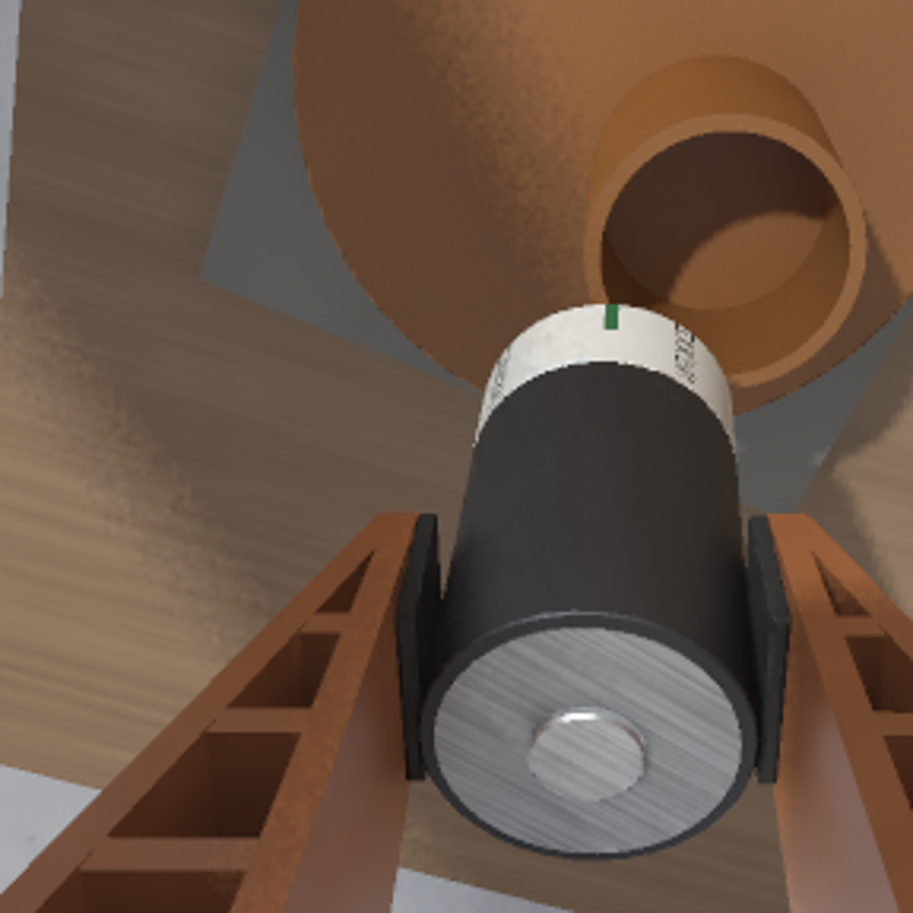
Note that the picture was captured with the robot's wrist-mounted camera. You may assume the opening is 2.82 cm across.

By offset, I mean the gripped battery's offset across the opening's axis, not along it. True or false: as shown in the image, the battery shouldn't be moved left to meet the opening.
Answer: True

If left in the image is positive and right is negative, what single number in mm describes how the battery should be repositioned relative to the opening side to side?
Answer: -14 mm

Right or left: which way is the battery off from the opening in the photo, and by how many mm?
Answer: Left, 14 mm

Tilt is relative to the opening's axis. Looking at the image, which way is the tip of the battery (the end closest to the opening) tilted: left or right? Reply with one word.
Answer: right

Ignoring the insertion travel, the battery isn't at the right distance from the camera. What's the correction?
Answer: Bring it closer to the camera.

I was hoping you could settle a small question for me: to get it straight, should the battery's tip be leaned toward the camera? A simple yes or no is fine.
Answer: No

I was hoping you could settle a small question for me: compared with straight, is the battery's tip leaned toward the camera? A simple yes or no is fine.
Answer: Yes

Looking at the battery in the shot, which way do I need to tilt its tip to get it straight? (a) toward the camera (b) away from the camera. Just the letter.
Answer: b
